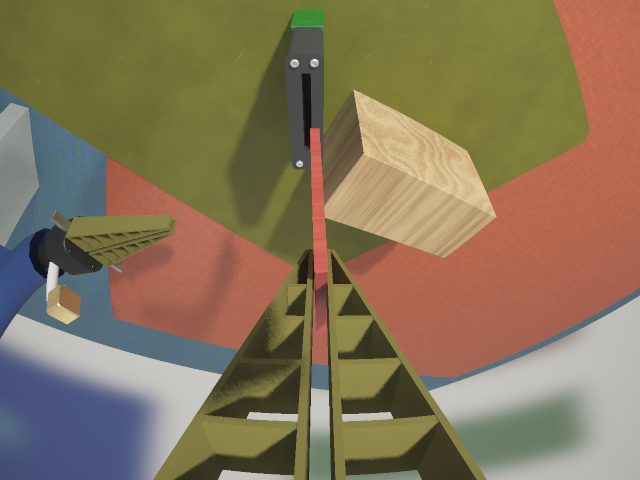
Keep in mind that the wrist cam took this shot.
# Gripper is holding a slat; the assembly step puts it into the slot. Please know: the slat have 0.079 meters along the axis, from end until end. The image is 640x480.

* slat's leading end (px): (315, 169)
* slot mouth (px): (307, 114)
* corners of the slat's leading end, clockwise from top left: (310, 128), (319, 128), (319, 204), (311, 204)
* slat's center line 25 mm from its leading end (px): (316, 204)
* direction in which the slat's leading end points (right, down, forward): [-0.04, -0.80, 0.60]
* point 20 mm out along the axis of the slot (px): (306, 134)
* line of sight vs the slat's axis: 41 degrees
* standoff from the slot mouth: 0.0345 m
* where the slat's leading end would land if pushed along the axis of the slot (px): (315, 132)
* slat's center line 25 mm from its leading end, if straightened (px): (314, 204)
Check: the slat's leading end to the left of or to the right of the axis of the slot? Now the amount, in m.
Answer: 0.0054 m right
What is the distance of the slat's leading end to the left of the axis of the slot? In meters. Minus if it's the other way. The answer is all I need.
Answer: -0.0054
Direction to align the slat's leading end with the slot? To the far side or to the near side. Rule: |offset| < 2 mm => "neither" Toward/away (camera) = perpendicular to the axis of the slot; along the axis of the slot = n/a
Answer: near side
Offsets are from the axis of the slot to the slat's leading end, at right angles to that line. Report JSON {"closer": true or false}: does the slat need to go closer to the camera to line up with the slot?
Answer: {"closer": true}
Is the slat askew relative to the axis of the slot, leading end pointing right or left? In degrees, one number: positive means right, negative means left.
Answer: -2
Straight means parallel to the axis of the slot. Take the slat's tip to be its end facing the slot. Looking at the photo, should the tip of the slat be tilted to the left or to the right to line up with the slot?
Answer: To the right.
